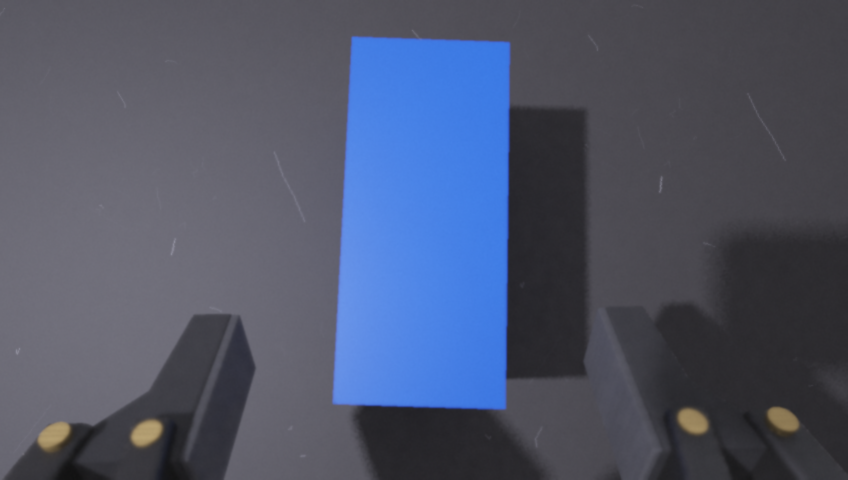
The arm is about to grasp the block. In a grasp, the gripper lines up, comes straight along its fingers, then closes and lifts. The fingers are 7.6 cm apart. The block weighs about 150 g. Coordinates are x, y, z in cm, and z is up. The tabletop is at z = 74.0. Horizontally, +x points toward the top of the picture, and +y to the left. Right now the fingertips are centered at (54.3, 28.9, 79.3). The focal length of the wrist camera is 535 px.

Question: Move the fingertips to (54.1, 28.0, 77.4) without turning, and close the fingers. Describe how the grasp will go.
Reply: It's held firmly, and lifts cleanly.

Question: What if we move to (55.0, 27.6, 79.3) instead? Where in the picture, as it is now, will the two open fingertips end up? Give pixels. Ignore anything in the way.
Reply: (309, 310) and (647, 304)

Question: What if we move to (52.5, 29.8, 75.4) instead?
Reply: (256, 399) and (518, 393)
